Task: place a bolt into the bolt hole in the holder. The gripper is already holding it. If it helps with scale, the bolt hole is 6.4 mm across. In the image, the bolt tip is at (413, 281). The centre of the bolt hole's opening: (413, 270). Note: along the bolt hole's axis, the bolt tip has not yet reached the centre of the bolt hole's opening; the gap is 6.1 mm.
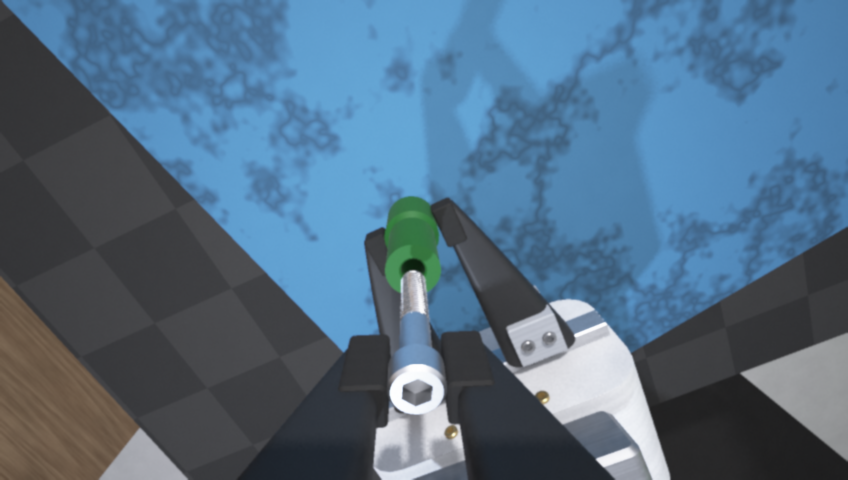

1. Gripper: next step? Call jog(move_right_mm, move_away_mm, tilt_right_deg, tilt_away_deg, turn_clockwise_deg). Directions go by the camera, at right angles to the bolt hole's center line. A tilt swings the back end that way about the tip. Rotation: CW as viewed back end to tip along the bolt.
jog(0.0, 0.0, 0, 0, 0)
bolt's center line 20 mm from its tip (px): (414, 326)
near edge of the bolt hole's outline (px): (412, 259)
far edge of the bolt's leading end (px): (413, 292)
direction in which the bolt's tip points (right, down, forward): [-0.04, -0.34, 0.94]
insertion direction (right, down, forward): [-0.04, -0.34, 0.94]
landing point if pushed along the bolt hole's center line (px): (413, 270)
